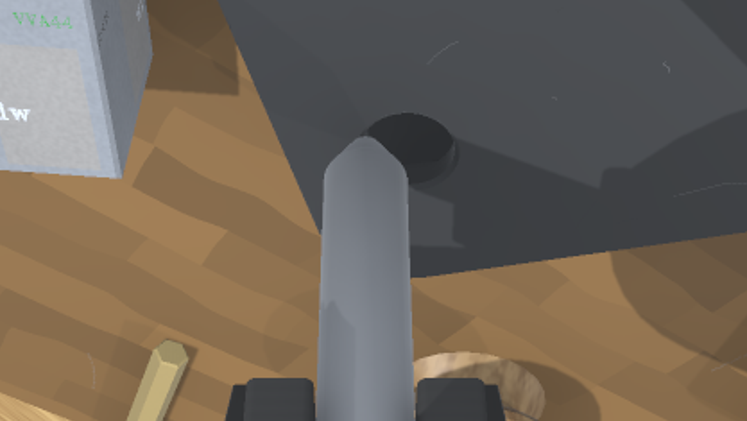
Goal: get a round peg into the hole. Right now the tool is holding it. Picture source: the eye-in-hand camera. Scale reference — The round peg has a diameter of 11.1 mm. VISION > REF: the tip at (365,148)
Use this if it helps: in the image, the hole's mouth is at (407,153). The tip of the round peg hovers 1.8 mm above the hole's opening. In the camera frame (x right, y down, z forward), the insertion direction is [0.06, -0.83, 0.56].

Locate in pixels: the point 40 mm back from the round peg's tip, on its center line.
(365,374)
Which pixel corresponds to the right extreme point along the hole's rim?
(454,156)
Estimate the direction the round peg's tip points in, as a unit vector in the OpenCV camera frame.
[0.00, -0.79, 0.61]
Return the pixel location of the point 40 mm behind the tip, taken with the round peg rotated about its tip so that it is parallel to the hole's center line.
(346,386)
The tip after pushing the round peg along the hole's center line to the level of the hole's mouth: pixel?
(366,139)
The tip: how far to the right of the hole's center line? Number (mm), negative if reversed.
-5.8
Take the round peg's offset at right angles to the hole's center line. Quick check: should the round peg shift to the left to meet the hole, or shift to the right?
It should shift to the right.
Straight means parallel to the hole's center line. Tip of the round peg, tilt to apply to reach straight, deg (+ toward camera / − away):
3.5°
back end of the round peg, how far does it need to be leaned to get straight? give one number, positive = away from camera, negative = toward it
+3.5°
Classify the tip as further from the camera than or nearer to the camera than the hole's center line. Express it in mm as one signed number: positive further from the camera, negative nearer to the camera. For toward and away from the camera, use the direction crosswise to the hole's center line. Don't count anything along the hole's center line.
-2.0
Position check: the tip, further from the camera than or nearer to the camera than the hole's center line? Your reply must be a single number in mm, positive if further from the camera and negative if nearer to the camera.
-2.0
